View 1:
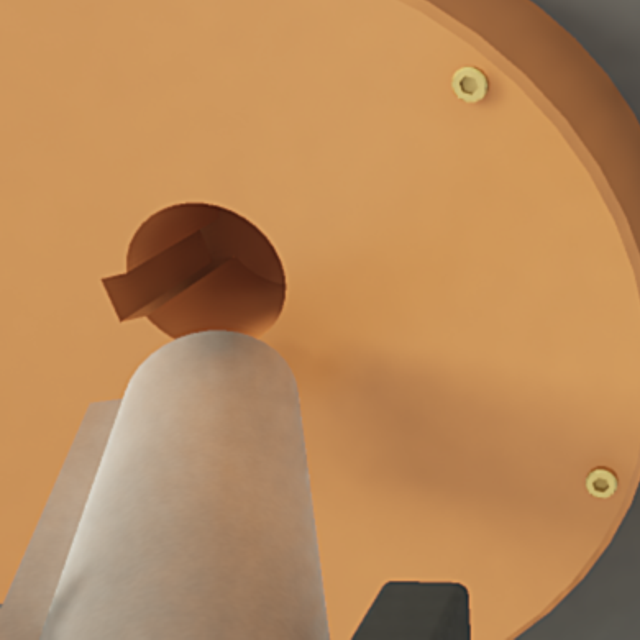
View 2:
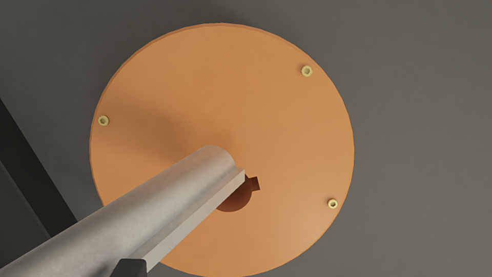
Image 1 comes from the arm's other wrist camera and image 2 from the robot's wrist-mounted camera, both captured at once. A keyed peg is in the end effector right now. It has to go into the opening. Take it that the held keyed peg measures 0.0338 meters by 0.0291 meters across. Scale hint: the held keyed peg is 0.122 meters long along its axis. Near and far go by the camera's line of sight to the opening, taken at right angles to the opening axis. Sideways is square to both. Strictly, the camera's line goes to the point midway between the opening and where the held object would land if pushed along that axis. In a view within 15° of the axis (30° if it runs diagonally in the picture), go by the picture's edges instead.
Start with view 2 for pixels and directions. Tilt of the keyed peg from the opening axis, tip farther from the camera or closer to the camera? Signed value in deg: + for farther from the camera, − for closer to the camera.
-13

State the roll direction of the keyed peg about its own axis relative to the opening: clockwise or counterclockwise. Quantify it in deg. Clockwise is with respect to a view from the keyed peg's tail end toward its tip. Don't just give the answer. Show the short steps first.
Across its tip, its midline runs from (214, 145) to (216, 190)
Matched to the opening, that would run from (208, 145) to (221, 190)
So it's rolled about 15° clockwise
Final answer: Clockwise, 15 degrees

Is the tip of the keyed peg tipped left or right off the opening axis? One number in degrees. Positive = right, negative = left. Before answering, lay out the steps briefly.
Tip at (215, 168)
50 mm back along its center line: (158, 210)
If it were straight, that would be at (204, 204)
The difference has a component of 45.6 px left
At about 2.25 px/mm, that's 45.6 / 2.25 = 20.3 mm
Its tail end leans asin(20.3 / 50) = 24° that way, so its tip points right
Final answer: 24

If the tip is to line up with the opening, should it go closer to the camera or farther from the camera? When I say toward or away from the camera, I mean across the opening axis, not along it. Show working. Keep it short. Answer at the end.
View 2: tip at (215, 168), opening at (228, 189)
View 1: tip at (213, 406), opening at (206, 278)
Let g be the gap along the axis, d the offset away from view 2's camera, and s the offset to the right in view 2
s ≈ -10.5 mm
In view 2 it looks -11.3 mm out along the axis: 0.38 g + 0.92 d + 0.06 s = -11.3
In view 1 it looks 13.4 mm out along the axis: 0.57 g - 0.59 d + 0.58 s = 13.4
Solving: g = 15.5 mm, d = -18.0 mm
Final answer: Farther

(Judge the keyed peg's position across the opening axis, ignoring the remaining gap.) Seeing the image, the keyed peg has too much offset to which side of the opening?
The left

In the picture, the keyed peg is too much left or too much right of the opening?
Too much left
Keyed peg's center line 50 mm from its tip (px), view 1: (202, 513)
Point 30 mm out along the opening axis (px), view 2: (225, 210)
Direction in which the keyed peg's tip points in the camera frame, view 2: [0.44, -0.31, 0.84]
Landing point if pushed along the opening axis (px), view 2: (217, 160)
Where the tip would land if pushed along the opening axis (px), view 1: (253, 369)

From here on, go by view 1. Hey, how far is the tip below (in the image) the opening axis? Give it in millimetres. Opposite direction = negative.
19.6

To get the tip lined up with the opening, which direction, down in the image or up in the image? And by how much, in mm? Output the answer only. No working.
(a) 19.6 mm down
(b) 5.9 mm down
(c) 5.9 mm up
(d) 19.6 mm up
d
